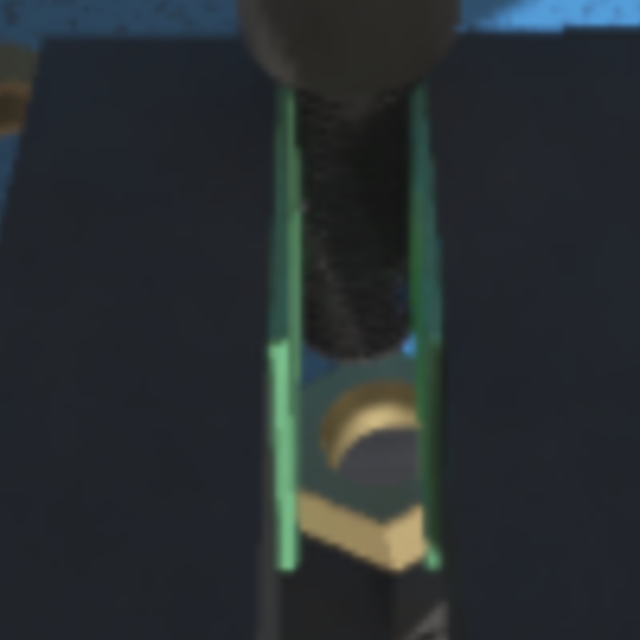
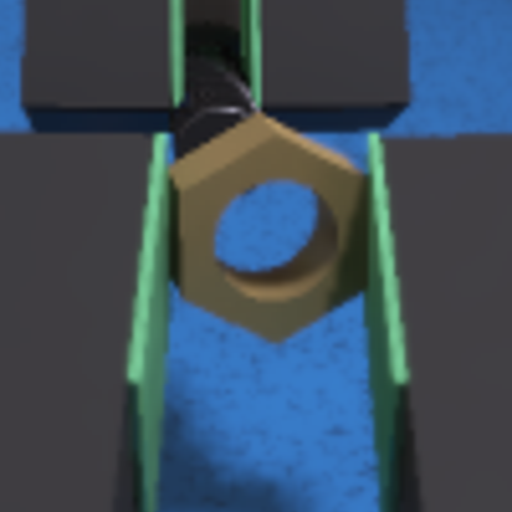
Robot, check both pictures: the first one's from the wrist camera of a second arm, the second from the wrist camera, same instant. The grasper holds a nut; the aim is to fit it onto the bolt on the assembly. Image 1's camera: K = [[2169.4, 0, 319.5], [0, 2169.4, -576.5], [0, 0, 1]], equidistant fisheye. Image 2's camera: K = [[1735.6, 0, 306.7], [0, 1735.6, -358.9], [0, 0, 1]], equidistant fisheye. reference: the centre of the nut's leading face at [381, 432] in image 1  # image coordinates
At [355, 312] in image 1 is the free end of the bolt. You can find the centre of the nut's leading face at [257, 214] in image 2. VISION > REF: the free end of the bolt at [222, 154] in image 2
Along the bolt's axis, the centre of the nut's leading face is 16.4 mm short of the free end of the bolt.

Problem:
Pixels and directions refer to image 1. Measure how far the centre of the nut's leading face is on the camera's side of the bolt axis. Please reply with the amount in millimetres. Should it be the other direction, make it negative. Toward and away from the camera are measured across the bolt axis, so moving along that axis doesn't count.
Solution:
-0.2

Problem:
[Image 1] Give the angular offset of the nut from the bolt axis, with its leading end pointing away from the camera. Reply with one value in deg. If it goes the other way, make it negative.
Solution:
0

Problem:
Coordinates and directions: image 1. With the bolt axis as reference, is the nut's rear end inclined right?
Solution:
Yes

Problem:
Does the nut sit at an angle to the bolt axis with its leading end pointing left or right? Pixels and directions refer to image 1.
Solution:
Left

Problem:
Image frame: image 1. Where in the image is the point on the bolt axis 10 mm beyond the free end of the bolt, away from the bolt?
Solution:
[356, 390]

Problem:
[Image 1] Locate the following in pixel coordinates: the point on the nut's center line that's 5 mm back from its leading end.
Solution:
[391, 465]

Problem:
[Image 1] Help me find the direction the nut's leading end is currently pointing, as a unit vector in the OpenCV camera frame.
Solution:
[-0.14, -0.80, -0.58]

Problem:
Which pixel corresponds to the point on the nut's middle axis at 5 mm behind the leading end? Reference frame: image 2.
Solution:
[271, 234]

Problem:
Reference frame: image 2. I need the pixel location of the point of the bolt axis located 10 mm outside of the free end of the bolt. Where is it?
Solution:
[229, 187]

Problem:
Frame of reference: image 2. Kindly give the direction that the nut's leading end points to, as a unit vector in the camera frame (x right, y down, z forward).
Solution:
[-0.22, 0.05, 0.97]

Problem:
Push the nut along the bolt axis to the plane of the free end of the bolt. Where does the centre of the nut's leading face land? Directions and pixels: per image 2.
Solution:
[243, 156]

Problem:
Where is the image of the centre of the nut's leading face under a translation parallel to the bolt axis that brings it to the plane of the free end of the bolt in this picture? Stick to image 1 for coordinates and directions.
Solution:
[382, 309]
